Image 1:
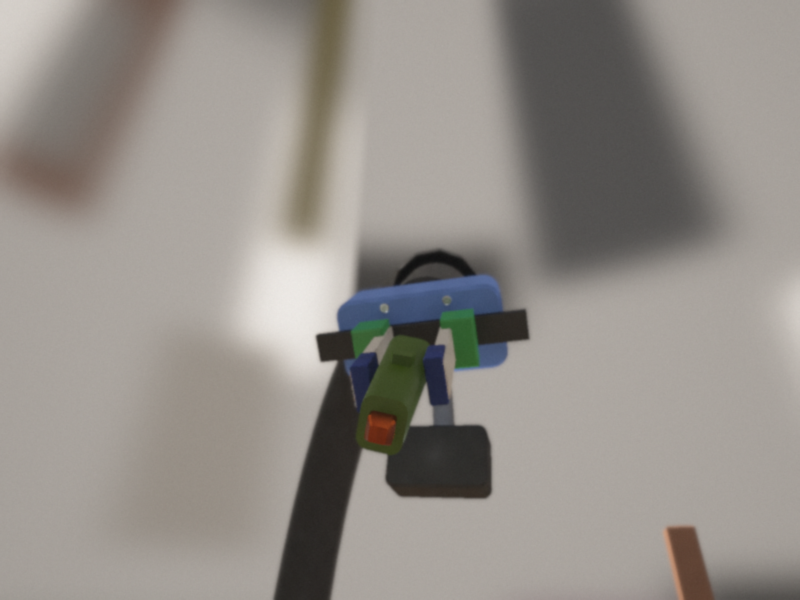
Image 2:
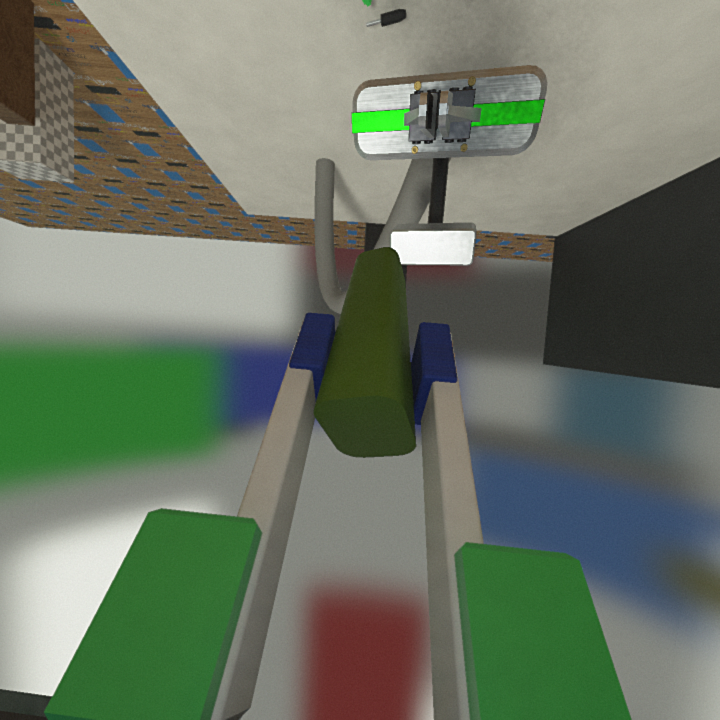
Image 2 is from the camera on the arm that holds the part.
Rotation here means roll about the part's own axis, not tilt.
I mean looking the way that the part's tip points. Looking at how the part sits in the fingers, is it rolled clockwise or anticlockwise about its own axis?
anticlockwise

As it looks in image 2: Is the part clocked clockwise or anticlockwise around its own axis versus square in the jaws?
anticlockwise

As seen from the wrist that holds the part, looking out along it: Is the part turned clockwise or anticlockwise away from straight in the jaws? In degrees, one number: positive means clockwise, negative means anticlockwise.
-18.7

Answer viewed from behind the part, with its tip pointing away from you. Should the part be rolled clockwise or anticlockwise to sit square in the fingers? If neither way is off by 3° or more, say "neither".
clockwise

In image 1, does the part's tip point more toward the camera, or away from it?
toward
